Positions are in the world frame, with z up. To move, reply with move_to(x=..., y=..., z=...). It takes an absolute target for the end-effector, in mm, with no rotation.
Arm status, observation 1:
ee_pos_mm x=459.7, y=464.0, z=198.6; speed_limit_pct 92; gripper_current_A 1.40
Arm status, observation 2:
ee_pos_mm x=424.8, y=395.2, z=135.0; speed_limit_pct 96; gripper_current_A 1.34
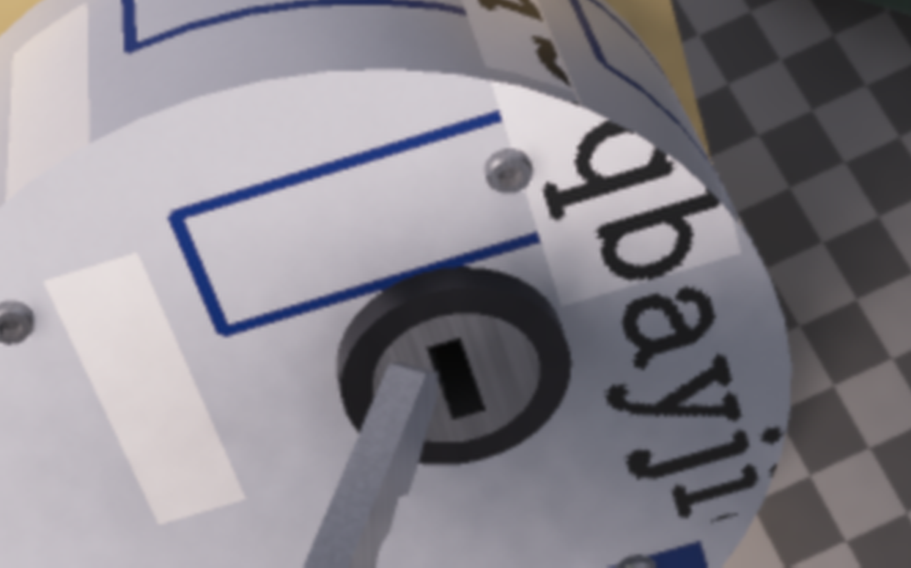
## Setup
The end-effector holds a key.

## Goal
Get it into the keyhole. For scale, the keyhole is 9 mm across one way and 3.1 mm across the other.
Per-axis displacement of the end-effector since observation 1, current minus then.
x=-34.9, y=-68.8, z=-63.6
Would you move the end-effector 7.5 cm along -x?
move_to(x=349.8, y=395.2, z=135.0)
